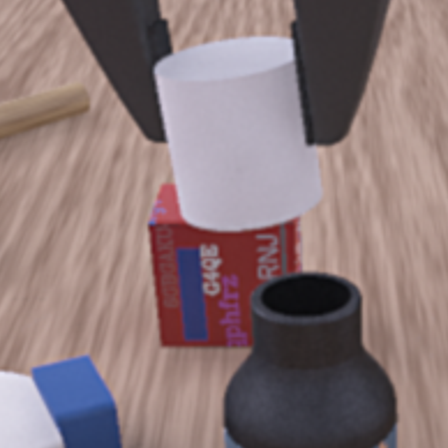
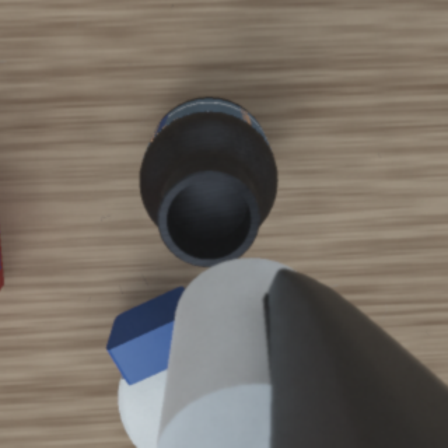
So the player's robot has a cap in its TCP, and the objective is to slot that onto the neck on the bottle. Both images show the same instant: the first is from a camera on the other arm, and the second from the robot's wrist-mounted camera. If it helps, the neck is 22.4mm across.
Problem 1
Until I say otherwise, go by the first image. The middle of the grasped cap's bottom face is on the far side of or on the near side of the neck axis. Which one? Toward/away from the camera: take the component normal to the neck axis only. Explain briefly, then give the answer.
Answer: The first image: leading end at x=252, y=203, neck at x=305, y=295
The second image: leading end at x=249, y=321, neck at x=208, y=220
Let g be the gap along the axis, d the offset away from the first image's camera, and s the offset to the right in the first image
s ≈ -9.5 mm
In the first image it looks 17.5 mm out along the axis: 0.89 g + 0.47 d + 0.01 s = 17.5
In the second image it looks 7.2 mm across the axis (right is positive): -1.0 d - 0.08 s = 7.2
Solving: g = 23.2 mm, d = -6.4 mm
=> near side
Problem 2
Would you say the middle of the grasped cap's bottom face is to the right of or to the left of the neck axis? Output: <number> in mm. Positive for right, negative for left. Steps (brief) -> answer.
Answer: Leading end at x=252, y=203, neck at x=305, y=295
Gap along the axis ≈ 23.2 mm
Pushed straight on, it lands at x=258, y=313
Its miss has a component of 48.1 px left
Scale that way ≈ 5.08 px/mm
Offset = 48.1 / 5.08 = 9.5 mm
=> -9.5
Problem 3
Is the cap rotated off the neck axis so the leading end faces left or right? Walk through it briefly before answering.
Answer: Leading end at x=252, y=203
20 mm back along its center line: x=235, y=97
If it were straight, that would be at x=245, y=98
The difference has a component of 10.6 px left
At about 5.66 px/mm, that's 10.6 / 5.66 = 1.9 mm
Its rear end leans asin(1.9 / 20) = 5° that way, so its leading end points right
=> right
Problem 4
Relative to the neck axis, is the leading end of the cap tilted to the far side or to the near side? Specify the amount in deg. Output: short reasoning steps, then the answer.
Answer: If it were straight, the cap would be seen about 67° from end-on
It's seen about 69° from end-on
Its rear end leans 69 - 67 = 2° to the far side, so its leading end points to the near side
=> near side, 2 deg
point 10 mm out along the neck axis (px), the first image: x=304, y=250
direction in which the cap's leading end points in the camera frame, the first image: [0.13, 0.87, 0.48]
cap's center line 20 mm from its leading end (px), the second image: x=254, y=418
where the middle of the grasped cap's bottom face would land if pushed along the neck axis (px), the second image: x=241, y=258
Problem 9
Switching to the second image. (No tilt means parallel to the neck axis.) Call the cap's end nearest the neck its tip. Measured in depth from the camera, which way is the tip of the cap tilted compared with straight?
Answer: Toward the camera
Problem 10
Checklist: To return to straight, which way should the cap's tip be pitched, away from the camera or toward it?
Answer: The tip should be pitched 5° away from the camera.
